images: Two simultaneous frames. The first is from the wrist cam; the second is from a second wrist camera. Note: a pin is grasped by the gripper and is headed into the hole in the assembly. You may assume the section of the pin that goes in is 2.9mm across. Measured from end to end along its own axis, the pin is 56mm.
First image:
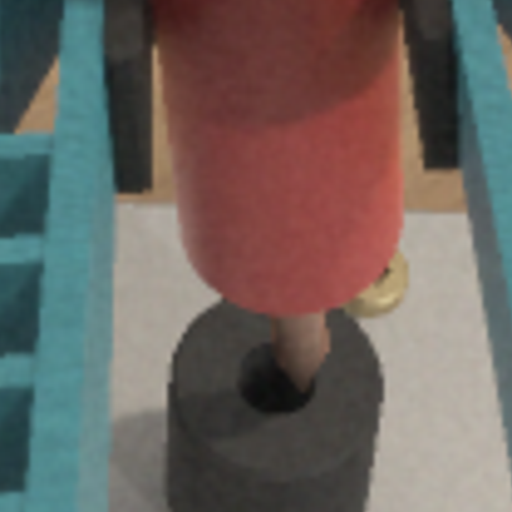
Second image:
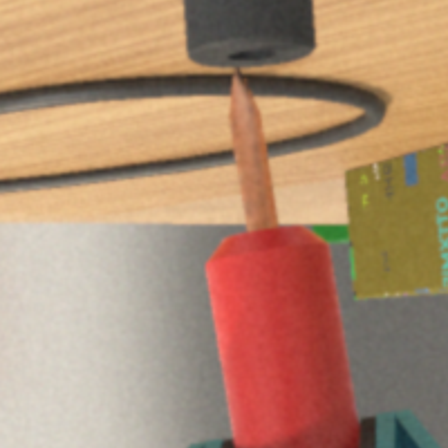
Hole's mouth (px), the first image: [276, 378]
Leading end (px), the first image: [302, 388]
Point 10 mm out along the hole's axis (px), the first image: [285, 281]
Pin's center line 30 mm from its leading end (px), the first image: [280, 70]
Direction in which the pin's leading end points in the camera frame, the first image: [0.05, 0.68, 0.73]
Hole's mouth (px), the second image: [252, 55]
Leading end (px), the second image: [236, 67]
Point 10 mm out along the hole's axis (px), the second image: [260, 163]
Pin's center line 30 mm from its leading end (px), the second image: [290, 391]
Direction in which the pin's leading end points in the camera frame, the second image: [-0.16, -0.99, 0.05]
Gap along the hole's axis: 1 mm
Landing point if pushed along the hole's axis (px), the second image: [235, 54]
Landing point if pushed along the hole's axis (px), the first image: [301, 400]
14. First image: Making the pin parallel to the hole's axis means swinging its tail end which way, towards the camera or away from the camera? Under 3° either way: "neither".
neither
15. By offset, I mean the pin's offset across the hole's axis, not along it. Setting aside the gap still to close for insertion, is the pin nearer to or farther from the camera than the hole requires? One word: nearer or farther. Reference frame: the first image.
nearer
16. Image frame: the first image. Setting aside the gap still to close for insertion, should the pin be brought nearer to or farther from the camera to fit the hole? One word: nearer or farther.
farther
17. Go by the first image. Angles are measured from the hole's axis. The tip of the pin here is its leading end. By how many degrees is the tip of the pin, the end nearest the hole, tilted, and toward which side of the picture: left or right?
5° to the right
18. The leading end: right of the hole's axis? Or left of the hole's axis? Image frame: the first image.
Right
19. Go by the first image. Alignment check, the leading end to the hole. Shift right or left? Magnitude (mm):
Left, 1 mm
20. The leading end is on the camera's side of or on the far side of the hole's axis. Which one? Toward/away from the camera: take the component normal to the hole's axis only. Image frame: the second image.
Camera's side
